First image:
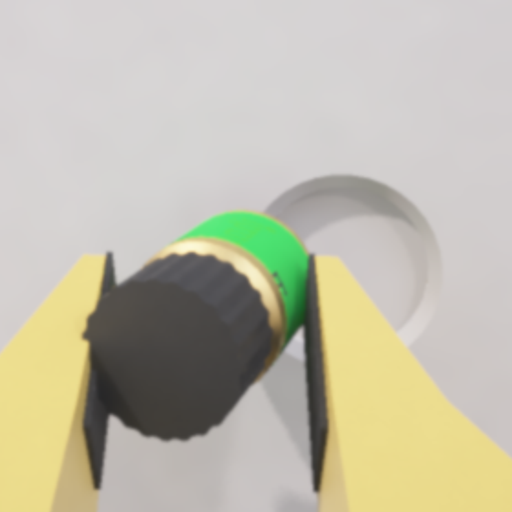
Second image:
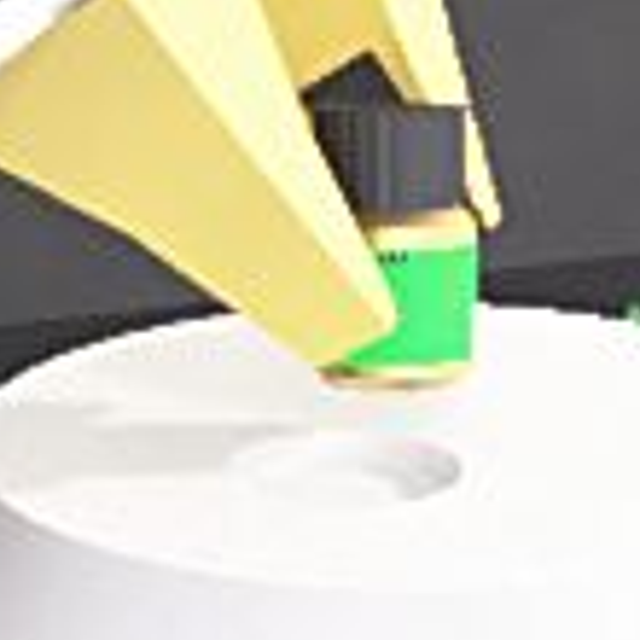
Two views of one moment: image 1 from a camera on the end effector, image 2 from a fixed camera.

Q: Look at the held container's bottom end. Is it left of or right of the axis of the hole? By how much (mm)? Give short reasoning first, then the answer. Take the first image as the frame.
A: Leading end at [250, 276], hole at [340, 274]
Gap along the axis ≈ 7.7 mm
Pushed straight in, it lands at [258, 265]
Its miss has a component of 81.8 px left
Scale that way ≈ 6.65 px/mm
Offset = 81.8 / 6.65 = 12.3 mm
Answer: Left, 12.3 mm
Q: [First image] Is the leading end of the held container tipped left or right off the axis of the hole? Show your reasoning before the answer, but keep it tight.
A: Leading end at [250, 276]
30 mm back along its center line: [173, 349]
If it were straight, that would be at [208, 329]
The difference has a component of 35.8 px left
At about 8.59 px/mm, that's 35.8 / 8.59 = 4.2 mm
Its tail end leans asin(4.2 / 30) = 8° that way, so its leading end points right
Answer: Right
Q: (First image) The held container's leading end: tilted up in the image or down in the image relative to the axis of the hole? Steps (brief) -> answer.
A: Leading end at [250, 276]
30 mm back along its center line: [173, 349]
If it were straight, that would be at [208, 329]
The difference has a component of 22.3 px down in the image
At about 8.47 px/mm, that's 22.3 / 8.47 = 2.6 mm
Its tail end leans asin(2.6 / 30) = 5° that way, so its leading end points up in the image
Answer: Up
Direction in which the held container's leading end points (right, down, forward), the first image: [0.33, -0.30, 0.89]
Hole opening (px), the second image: [344, 468]
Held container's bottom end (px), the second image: [394, 382]
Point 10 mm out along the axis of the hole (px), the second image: [344, 391]
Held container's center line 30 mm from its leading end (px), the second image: [389, 141]
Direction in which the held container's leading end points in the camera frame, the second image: [0.00, 0.96, 0.26]
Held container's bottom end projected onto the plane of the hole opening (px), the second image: [393, 441]
